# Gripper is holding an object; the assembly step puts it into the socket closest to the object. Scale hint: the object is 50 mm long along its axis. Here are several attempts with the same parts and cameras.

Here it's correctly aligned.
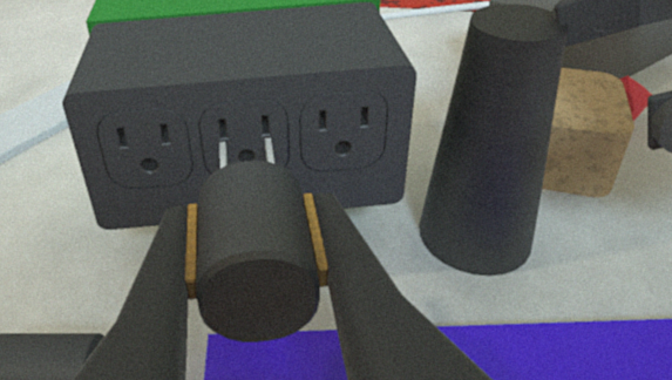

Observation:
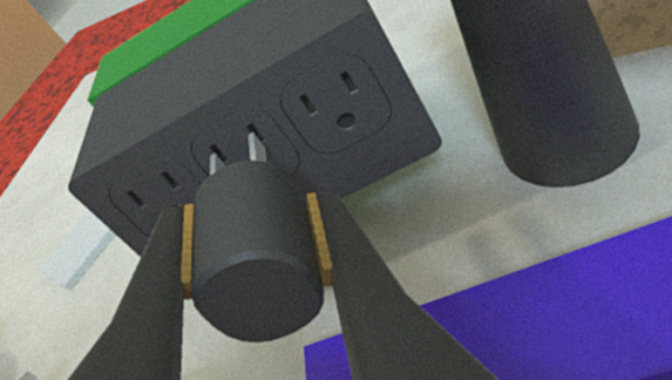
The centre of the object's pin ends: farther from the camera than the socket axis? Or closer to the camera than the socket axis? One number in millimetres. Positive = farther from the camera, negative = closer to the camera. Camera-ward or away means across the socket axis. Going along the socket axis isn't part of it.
0.0
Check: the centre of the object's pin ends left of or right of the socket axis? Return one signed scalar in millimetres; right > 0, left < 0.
0.1
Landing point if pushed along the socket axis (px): (246, 155)
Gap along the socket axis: 3.4 mm

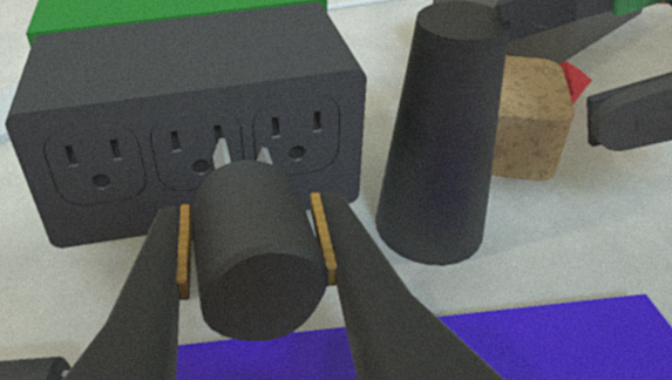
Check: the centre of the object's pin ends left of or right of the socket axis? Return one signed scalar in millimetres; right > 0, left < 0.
9.5
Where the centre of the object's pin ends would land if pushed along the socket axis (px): (230, 147)
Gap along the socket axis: 9.1 mm

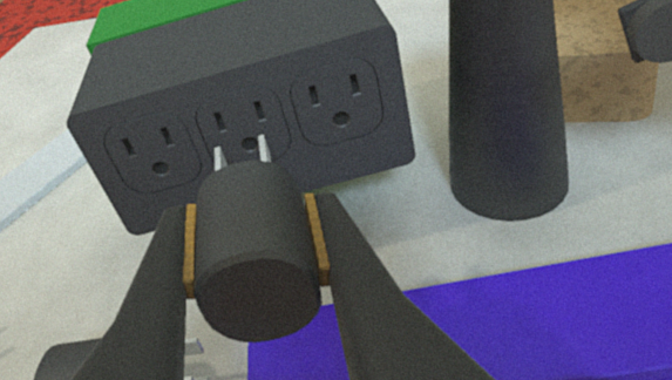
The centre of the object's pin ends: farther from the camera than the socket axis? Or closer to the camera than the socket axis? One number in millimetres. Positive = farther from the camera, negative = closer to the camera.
0.0
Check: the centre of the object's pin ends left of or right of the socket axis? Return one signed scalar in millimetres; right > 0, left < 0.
0.0
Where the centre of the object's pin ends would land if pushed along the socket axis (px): (244, 129)
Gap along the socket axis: 17.1 mm

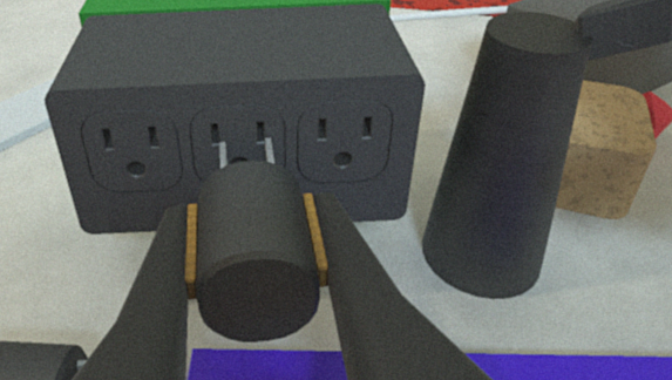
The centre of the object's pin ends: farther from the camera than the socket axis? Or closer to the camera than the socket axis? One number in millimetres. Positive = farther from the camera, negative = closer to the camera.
4.6
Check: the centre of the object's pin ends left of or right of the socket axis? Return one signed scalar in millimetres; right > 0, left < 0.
2.4
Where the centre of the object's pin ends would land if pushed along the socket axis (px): (247, 161)
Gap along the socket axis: 0.9 mm
